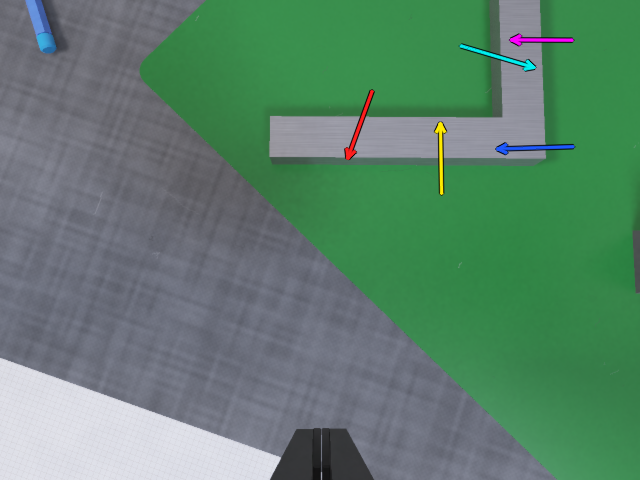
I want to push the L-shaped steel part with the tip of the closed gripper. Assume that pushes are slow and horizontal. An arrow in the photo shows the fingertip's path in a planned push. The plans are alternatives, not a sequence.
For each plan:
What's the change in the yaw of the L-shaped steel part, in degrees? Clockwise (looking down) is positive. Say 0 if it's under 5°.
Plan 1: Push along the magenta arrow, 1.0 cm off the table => -7
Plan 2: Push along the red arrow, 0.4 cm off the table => -22
